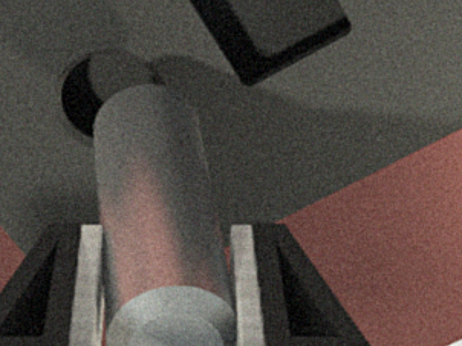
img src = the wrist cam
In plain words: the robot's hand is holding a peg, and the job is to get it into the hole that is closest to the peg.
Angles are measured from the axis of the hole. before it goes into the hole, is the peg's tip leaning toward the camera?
yes

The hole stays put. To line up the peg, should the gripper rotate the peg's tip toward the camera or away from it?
Rotate the tip 2° away from the camera.

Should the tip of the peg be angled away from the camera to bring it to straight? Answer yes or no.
yes

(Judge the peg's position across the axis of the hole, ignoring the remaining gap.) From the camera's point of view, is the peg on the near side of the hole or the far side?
The near side.

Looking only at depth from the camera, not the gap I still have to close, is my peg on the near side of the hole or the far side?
It's on the near side.

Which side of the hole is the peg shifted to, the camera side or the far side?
The camera side, 2 mm.

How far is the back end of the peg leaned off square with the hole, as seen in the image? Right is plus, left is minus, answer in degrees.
3°

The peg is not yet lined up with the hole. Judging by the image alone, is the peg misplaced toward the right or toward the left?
Toward the right

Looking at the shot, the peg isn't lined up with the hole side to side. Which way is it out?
Right
